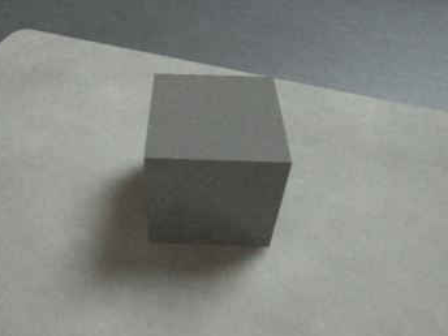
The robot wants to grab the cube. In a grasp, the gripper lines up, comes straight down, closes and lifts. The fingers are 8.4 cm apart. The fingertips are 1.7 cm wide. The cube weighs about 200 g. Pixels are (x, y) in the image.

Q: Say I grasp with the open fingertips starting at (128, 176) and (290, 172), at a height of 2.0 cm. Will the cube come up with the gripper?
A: Yes.
